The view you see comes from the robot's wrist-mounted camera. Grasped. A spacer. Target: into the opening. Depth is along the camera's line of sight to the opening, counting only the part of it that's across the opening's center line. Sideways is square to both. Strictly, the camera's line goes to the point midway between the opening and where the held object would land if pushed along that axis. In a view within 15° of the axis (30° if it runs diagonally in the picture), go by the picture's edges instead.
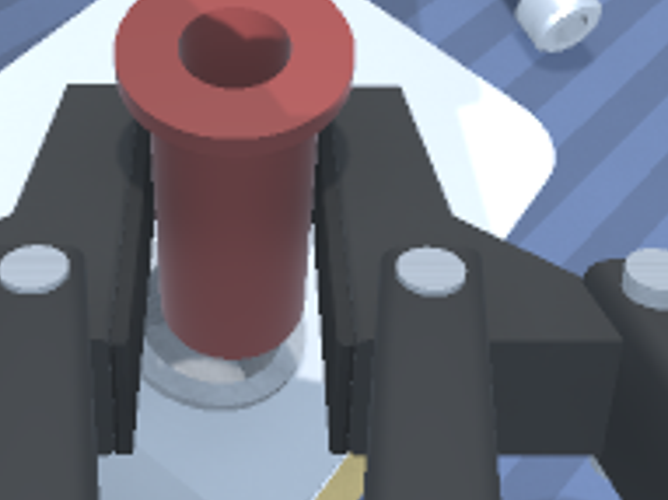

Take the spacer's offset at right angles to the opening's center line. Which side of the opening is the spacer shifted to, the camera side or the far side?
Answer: The camera side, 3.0 mm.
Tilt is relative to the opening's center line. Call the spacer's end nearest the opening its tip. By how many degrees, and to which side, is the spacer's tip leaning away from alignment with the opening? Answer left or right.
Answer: 14 degrees, right
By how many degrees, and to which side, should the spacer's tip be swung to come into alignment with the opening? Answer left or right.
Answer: 14 degrees, left
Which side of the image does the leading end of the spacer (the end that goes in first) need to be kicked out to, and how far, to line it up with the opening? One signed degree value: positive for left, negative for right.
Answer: 14°
